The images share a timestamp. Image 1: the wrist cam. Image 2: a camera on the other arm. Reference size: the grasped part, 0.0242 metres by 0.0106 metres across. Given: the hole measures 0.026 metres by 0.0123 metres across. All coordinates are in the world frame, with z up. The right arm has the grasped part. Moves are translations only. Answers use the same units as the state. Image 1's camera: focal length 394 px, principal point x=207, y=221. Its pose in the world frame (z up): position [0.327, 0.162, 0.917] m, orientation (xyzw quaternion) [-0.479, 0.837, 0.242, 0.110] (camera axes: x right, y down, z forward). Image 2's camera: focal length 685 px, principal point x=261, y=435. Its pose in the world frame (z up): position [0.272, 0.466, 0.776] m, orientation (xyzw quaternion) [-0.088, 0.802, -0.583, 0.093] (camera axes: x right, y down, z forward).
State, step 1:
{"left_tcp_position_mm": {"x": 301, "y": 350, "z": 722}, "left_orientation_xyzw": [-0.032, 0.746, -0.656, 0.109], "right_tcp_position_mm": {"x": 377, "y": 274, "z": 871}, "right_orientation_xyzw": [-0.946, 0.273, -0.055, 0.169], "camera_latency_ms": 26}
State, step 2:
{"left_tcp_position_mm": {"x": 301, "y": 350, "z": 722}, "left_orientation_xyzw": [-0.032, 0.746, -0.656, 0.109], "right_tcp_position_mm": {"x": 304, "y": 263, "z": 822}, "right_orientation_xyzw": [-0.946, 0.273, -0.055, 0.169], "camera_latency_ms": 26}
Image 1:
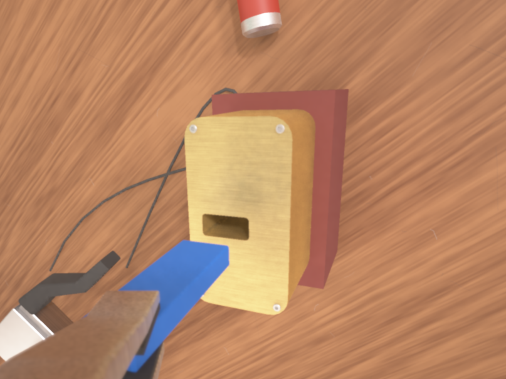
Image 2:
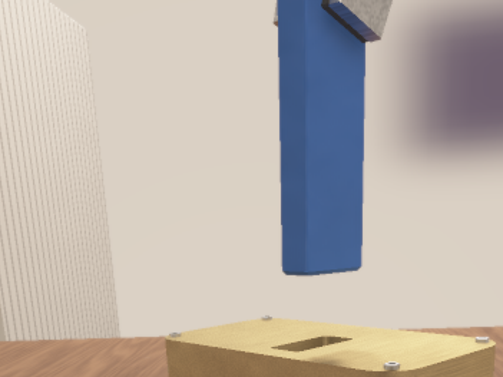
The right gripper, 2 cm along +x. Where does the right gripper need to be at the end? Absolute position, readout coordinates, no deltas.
{"x": 324, "y": 263, "z": 822}
